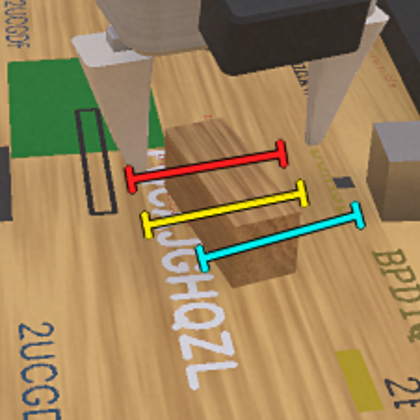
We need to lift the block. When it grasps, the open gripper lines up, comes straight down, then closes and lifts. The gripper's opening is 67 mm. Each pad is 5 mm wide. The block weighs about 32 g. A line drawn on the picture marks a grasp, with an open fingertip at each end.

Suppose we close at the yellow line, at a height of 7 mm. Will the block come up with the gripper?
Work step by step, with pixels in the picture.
Open fingertips: [146, 225] and [302, 193]
Way in: clear.
The fingers overlap it by 22 mm from their tips.
Width at the pads: 25 mm
Once gripped, the pads press on it head-on.
Weight: about 32 g
Center of mass: [227, 198], 3 mm horizontally from the middle of where it's gripped
The pads can hold that.
Answer: Yes.
